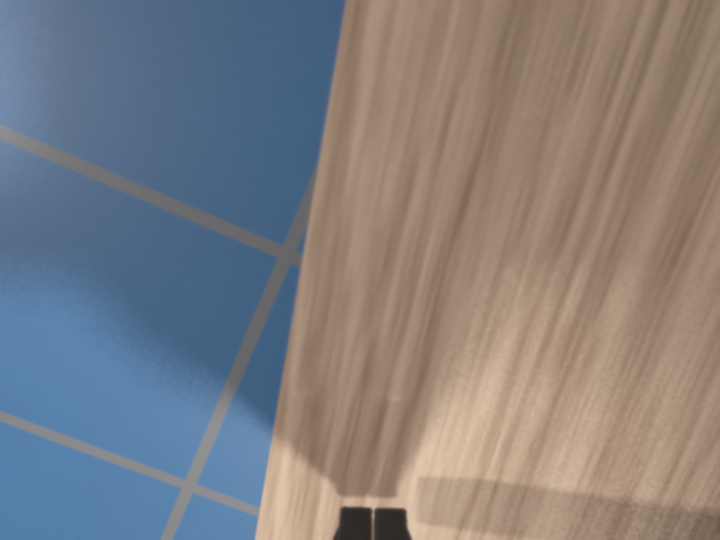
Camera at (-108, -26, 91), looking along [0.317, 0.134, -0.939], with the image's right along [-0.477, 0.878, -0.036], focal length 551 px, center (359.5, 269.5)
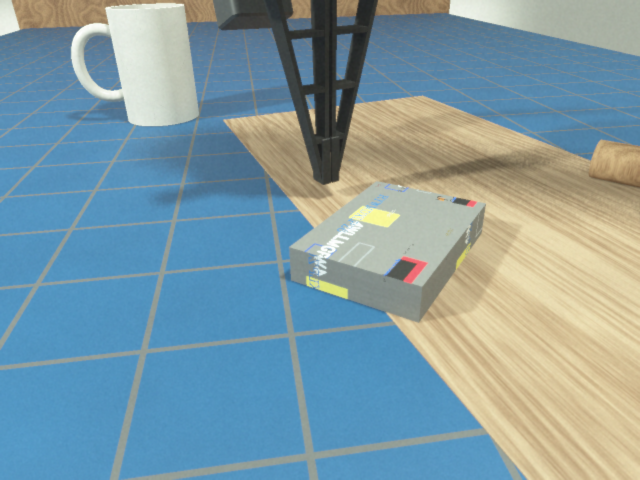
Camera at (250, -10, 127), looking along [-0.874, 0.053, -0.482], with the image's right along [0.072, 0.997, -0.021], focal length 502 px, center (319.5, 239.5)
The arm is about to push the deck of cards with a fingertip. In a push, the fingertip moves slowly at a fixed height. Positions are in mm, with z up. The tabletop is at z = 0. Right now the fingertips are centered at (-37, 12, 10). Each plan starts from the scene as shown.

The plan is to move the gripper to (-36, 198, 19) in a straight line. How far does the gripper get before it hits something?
About 165 mm

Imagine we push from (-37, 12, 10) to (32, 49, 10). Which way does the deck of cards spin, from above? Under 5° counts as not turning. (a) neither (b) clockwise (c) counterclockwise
b

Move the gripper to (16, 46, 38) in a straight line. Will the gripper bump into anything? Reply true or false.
false

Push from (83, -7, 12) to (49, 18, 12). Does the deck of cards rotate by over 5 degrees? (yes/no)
yes

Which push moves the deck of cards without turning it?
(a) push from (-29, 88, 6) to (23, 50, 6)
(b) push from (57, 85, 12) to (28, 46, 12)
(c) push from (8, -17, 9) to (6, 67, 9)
(a)

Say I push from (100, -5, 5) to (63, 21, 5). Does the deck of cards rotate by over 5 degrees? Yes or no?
No

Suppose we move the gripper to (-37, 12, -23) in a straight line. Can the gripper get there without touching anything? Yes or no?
No

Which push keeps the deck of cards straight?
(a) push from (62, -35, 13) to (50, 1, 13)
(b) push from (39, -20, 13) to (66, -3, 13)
(a)

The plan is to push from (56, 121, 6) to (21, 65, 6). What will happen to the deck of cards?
It slides, and turns counterclockwise by about 20° (seen from above).

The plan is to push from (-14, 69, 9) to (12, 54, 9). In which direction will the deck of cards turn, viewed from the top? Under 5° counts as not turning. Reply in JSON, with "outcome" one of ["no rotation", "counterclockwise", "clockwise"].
{"outcome": "no rotation"}
